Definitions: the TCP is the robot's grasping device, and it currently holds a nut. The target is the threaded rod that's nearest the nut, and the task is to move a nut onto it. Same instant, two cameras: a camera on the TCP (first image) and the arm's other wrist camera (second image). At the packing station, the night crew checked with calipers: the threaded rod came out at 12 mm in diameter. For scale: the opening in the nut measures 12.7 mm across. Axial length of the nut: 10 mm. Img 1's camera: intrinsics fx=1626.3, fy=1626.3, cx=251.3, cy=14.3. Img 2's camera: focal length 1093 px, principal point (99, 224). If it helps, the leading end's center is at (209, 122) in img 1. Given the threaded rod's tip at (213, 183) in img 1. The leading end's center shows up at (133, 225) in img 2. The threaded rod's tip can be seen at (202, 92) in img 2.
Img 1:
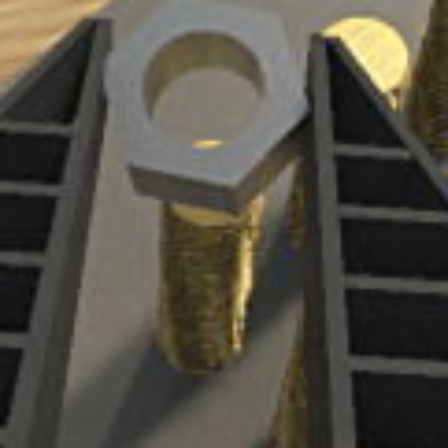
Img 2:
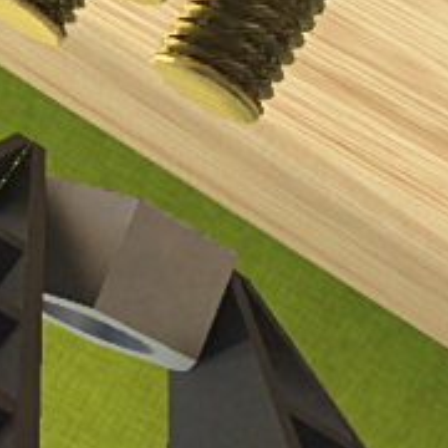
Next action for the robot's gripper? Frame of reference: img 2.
Tilt the nut's back end 7.7° left and 6.9° away from the camera, pivoting on its leading end. Move the nut 0.9 mm left. Then push it straight on.
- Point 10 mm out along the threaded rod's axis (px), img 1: (216, 142)
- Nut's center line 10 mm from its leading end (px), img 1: (203, 88)
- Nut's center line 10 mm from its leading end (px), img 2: (92, 324)
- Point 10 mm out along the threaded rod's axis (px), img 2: (148, 183)
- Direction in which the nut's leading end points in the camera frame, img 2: [0.39, -0.90, 0.21]
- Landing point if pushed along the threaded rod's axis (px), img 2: (209, 98)
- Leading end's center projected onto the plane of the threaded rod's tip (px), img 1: (204, 181)
